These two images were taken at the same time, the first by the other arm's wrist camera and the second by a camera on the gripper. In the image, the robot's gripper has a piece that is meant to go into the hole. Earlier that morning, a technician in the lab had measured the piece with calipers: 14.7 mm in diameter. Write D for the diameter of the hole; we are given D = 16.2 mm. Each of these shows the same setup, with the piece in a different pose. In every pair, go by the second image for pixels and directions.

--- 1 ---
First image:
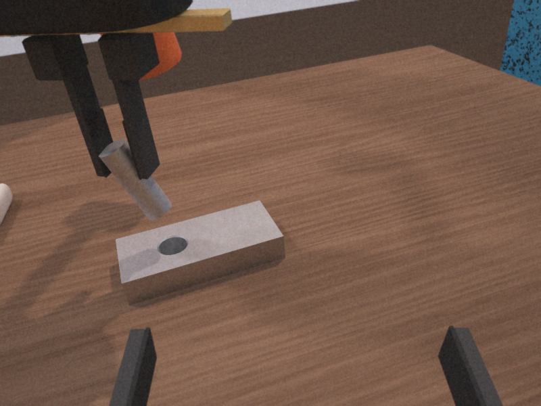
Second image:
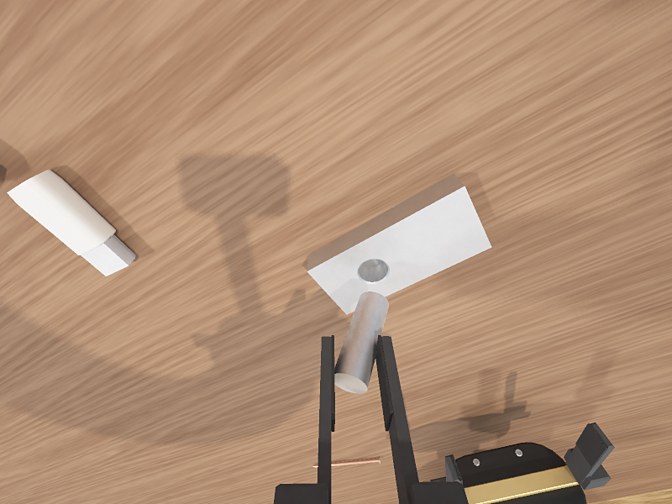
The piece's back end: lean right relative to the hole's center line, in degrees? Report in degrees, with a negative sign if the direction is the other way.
-20
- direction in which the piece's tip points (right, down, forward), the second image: [0.32, -0.64, 0.70]

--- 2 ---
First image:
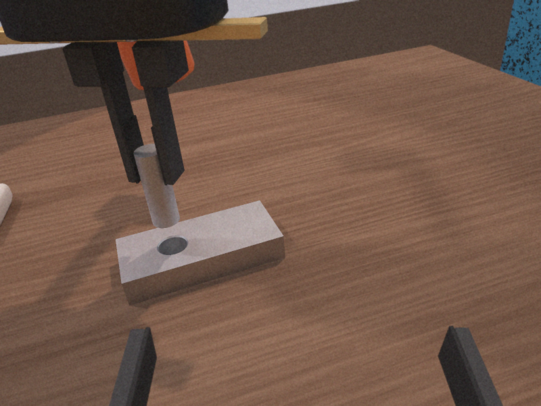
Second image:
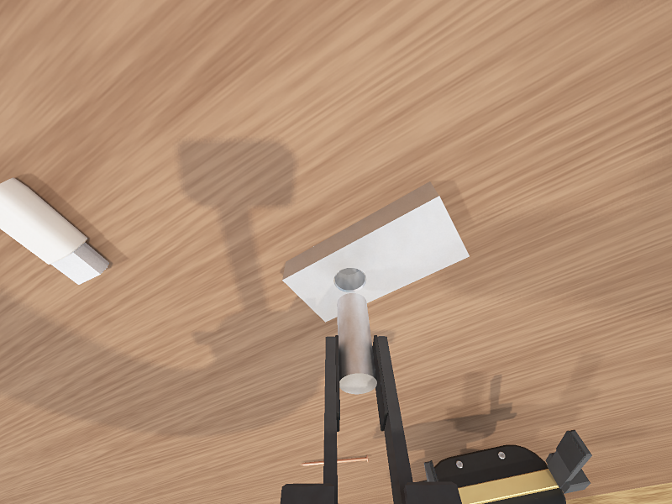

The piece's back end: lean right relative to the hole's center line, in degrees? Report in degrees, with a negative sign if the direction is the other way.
0

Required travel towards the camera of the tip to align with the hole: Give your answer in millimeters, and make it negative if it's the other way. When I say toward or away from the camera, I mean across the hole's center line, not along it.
0
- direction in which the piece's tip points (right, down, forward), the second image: [-0.01, -0.60, 0.80]

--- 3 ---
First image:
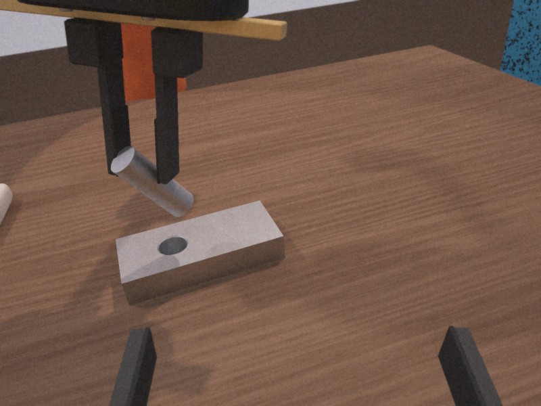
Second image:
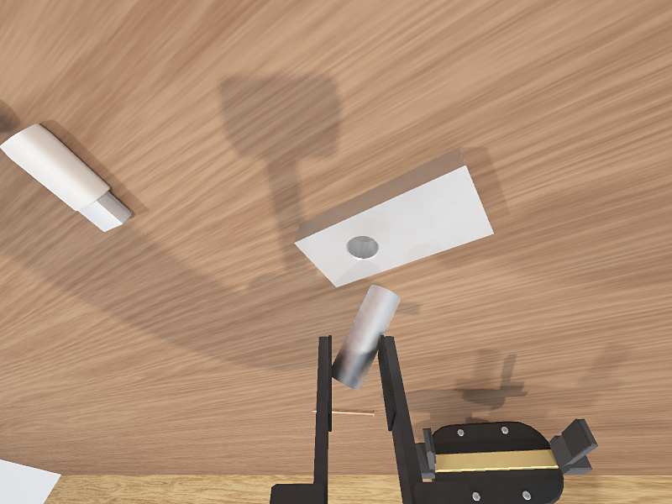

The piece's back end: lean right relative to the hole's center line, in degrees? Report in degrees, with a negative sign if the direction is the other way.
-23
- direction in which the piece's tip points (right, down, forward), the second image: [0.46, -0.84, 0.29]

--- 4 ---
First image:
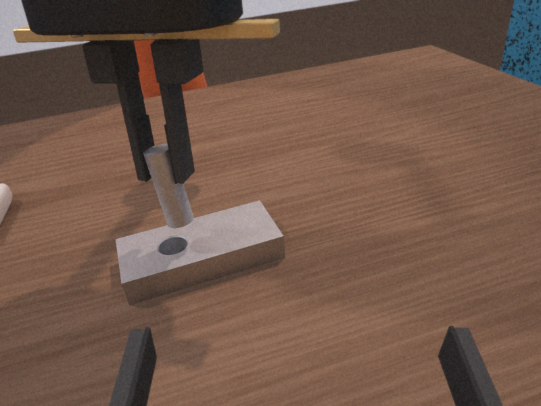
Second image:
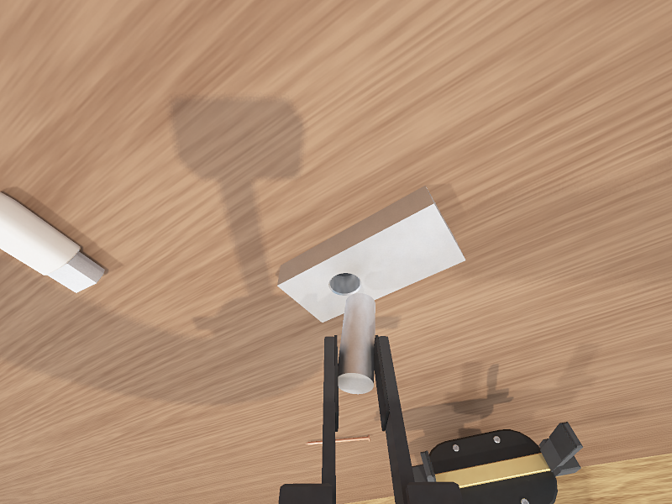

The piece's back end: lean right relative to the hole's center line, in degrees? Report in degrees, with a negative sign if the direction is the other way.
-7

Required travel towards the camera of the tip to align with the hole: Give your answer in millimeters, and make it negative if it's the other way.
-2
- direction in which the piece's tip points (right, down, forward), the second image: [0.12, -0.59, 0.80]
